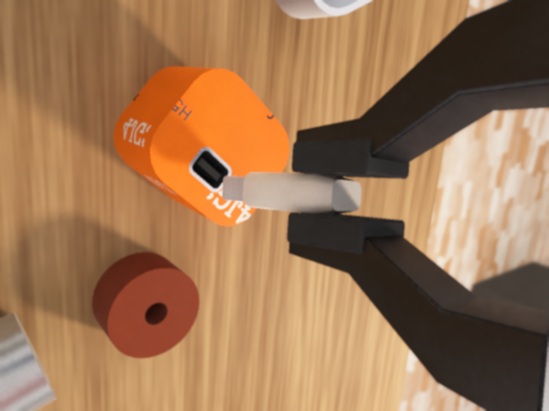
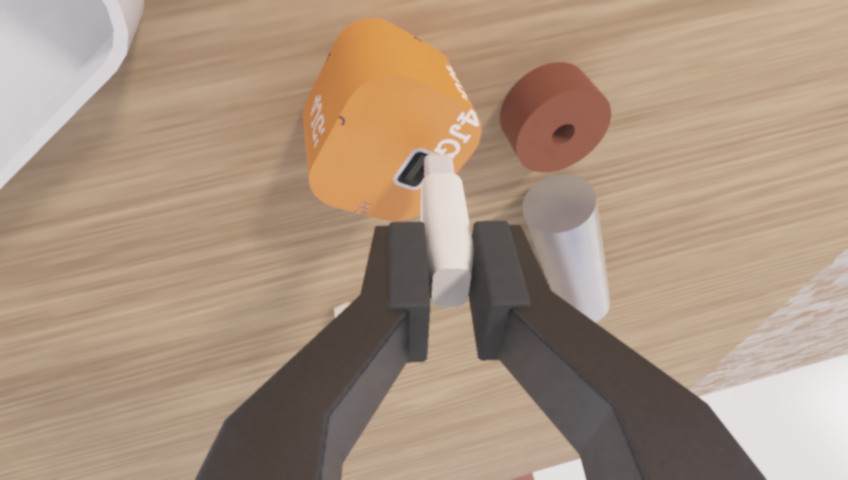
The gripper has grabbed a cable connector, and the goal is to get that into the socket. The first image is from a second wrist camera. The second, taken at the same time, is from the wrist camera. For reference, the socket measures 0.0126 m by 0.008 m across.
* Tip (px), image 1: (237, 188)
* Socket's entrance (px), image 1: (210, 170)
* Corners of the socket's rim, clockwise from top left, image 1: (205, 148), (230, 171), (216, 191), (189, 168)
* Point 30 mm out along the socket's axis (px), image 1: (266, 191)
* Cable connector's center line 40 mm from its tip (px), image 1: (340, 195)
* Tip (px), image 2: (437, 173)
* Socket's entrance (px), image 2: (416, 169)
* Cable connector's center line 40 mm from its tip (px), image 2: (450, 281)
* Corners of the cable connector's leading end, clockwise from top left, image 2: (424, 154), (452, 154), (449, 190), (423, 190)
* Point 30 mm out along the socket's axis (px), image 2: (442, 246)
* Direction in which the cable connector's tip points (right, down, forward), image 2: [-0.05, -0.69, 0.72]
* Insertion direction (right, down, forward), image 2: [-0.23, -0.76, 0.61]
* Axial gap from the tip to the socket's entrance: 8.4 mm
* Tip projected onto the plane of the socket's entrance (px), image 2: (430, 153)
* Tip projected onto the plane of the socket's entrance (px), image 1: (223, 182)
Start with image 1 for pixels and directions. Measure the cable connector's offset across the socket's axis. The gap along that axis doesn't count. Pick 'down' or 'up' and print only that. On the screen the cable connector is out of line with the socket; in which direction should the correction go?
up
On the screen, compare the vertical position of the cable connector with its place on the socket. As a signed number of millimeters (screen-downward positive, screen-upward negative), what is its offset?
+2.3 mm
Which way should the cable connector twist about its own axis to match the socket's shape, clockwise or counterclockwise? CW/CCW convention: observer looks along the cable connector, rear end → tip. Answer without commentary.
Clockwise
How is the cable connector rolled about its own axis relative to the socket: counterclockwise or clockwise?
Counterclockwise
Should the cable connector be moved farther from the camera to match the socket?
No
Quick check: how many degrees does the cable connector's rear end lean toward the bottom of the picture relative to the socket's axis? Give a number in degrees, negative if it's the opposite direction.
-12
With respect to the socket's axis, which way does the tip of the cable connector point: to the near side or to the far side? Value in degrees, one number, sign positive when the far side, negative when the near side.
-4
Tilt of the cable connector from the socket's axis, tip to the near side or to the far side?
Near side
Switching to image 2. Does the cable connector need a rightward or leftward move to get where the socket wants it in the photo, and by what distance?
Leftward, 5.2 mm
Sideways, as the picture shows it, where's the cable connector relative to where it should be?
Too far right
